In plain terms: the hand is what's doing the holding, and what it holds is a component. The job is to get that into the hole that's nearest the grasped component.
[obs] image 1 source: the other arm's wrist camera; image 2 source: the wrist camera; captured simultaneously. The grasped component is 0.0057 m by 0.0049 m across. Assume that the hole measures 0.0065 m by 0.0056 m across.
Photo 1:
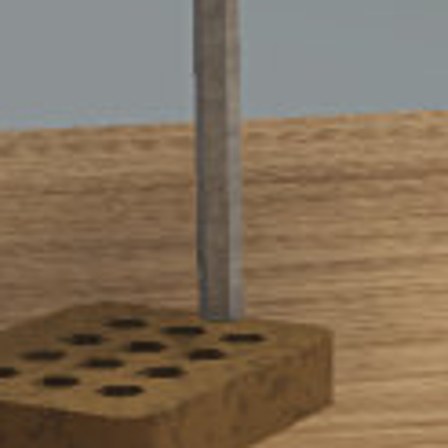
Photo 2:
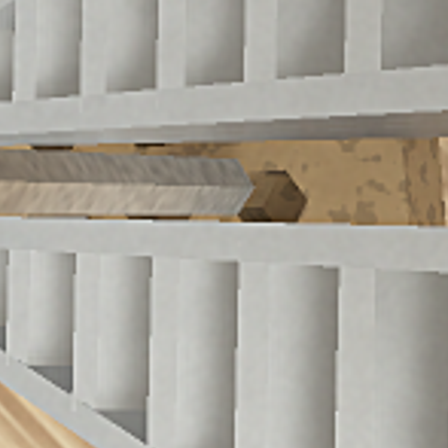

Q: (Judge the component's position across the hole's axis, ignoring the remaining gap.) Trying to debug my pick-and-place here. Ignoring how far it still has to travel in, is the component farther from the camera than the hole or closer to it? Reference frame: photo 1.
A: Closer
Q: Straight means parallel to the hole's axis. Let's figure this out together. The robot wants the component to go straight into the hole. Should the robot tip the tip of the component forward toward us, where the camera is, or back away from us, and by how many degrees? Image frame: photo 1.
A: Forward toward us, 1.8 degrees.
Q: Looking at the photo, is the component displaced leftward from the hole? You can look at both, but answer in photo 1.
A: Yes
